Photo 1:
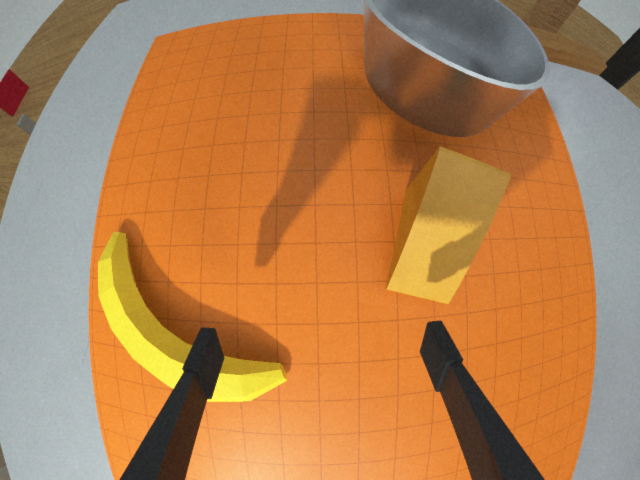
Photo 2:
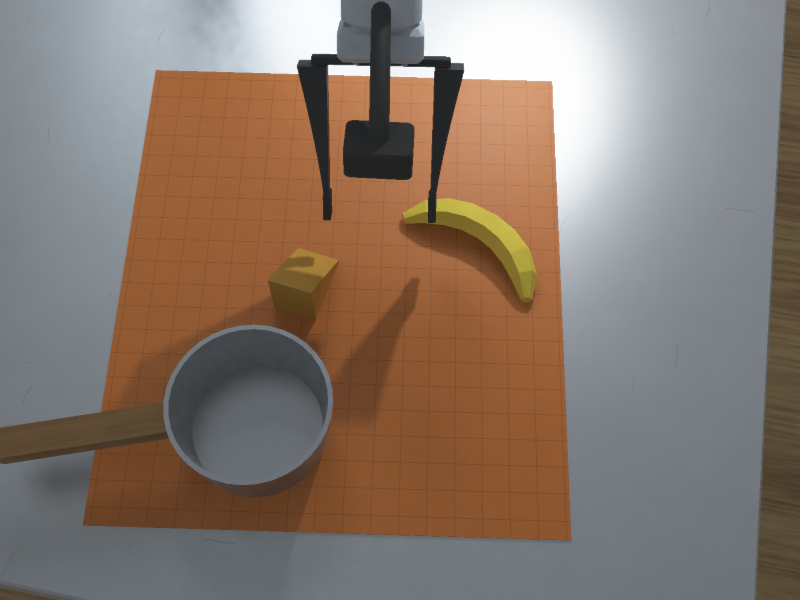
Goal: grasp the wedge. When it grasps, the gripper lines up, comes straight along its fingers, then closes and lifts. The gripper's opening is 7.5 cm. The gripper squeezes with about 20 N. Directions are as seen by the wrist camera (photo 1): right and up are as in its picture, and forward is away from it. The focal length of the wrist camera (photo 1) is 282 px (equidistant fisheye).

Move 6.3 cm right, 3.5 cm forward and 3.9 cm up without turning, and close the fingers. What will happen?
It's held firmly, and lifts cleanly.

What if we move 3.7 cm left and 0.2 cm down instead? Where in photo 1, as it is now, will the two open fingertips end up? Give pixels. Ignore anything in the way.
(141, 338) and (324, 347)

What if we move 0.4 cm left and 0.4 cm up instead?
(208, 333) and (412, 328)

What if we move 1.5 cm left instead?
(185, 340) and (384, 341)

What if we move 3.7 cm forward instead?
(245, 317) and (397, 313)
